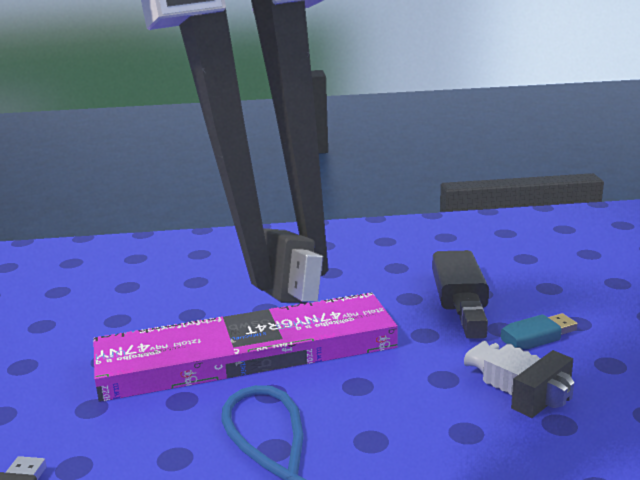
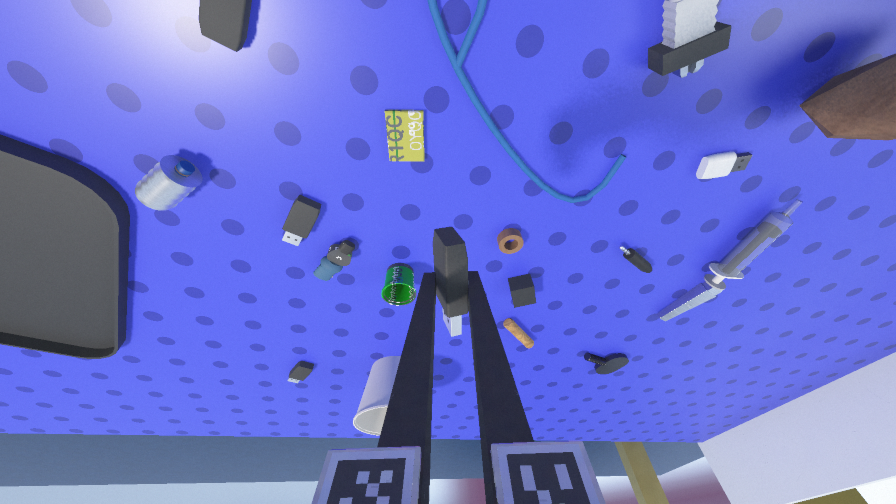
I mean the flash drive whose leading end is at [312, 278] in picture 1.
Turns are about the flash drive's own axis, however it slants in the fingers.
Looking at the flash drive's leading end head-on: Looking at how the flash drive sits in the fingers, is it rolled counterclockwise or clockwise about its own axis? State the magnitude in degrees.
Clockwise, 17°
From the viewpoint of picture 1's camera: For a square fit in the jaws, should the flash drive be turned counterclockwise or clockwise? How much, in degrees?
Counterclockwise, 17°
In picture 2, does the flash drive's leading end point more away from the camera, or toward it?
Away
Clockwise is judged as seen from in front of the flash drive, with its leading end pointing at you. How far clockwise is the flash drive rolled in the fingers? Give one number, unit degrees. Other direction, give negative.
+17
